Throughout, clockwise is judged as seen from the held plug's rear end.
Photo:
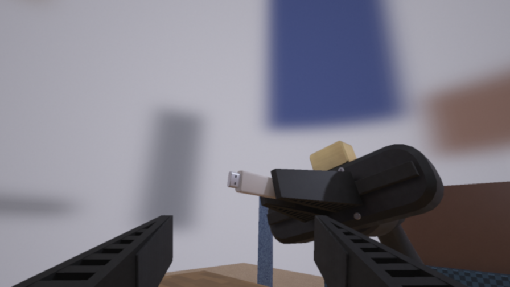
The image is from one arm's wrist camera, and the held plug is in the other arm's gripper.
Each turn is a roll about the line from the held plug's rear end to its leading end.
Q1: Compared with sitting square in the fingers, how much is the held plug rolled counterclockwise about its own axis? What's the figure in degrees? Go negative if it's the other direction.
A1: 19.3
